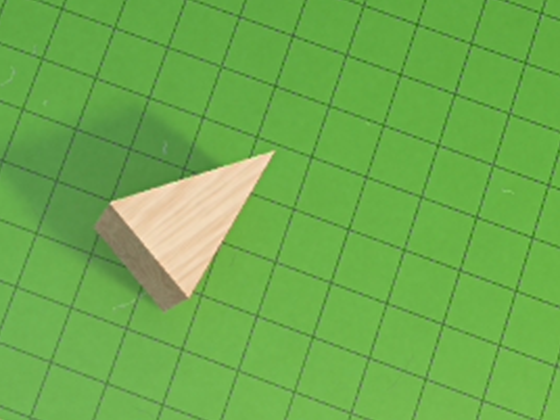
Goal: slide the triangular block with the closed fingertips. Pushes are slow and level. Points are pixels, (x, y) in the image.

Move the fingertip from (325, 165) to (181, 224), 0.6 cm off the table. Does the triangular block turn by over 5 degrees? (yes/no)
yes
